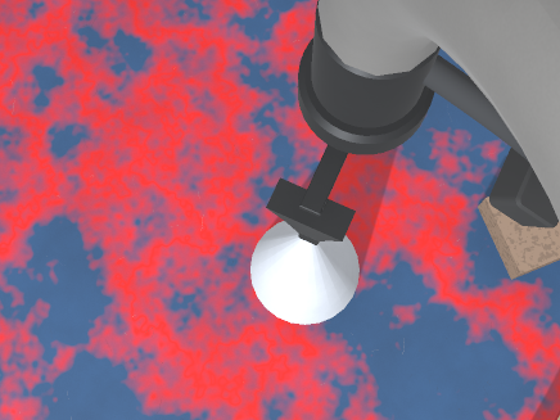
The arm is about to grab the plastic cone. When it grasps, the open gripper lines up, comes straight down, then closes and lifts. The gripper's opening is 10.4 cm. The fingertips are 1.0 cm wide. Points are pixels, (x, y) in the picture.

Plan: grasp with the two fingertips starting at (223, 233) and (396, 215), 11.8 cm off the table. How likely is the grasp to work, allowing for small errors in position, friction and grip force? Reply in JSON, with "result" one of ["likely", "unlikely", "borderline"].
{"result": "borderline"}
